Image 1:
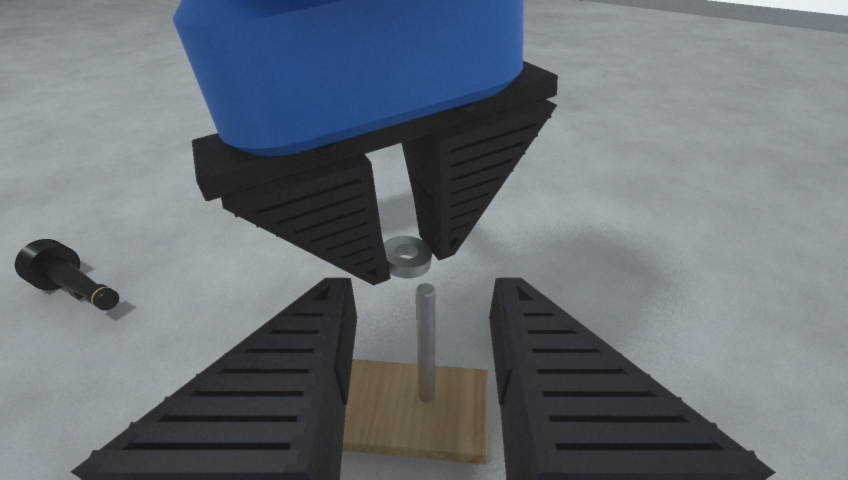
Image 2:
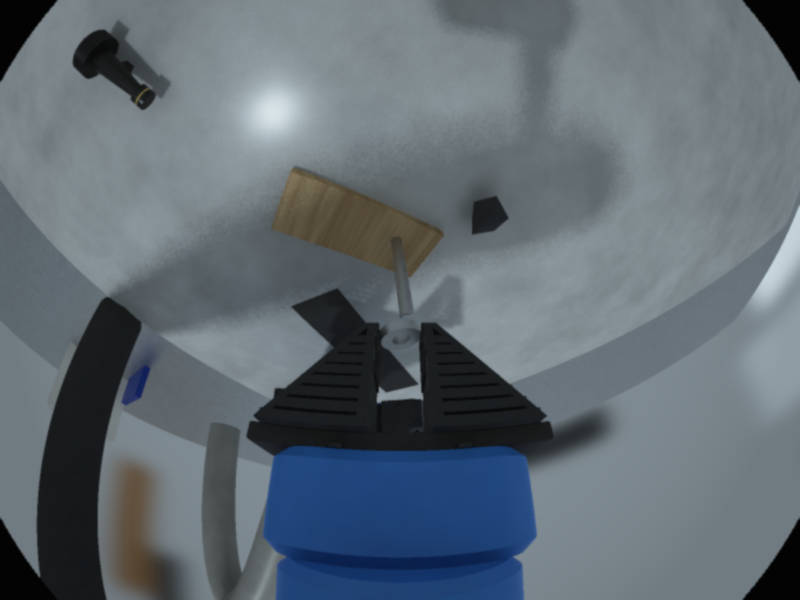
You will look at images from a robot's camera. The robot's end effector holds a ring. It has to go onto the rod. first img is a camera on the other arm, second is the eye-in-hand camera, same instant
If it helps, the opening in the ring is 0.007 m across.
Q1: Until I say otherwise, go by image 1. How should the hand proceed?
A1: Swing the ring's rear end 7° left, pivoting on its leading end. Shift the ring 6.0 mm right and 2.7 mm towards the camera. Then slide it straight on.
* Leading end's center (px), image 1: [405, 262]
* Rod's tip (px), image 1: [425, 288]
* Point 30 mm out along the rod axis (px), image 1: [424, 209]
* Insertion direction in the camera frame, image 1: [0.01, 0.80, 0.60]
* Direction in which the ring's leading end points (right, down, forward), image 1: [-0.11, 0.80, 0.60]
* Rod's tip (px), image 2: [407, 318]
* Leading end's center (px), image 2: [398, 330]
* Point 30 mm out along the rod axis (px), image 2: [416, 382]
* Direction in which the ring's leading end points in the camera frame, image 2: [-0.21, -0.76, 0.62]
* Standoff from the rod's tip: 8.9 mm
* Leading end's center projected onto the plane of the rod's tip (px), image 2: [396, 312]
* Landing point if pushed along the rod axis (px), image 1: [406, 283]
